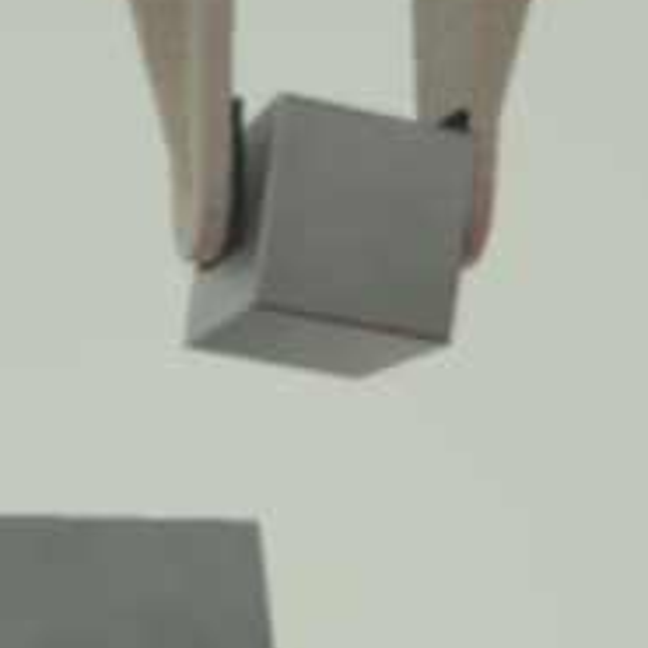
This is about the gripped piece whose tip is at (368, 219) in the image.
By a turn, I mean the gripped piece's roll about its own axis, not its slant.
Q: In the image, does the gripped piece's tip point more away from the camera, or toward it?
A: toward
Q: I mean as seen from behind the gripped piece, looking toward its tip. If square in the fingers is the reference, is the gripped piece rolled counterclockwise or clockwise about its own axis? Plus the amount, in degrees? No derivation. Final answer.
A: 9 degrees counterclockwise
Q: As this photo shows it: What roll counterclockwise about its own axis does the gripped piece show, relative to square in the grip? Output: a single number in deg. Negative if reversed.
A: -9
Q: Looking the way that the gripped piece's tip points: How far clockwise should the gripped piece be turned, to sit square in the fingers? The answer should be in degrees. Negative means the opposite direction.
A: 9
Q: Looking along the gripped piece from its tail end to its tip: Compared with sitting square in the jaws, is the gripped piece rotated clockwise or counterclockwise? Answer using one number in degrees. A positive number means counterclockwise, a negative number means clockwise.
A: 9
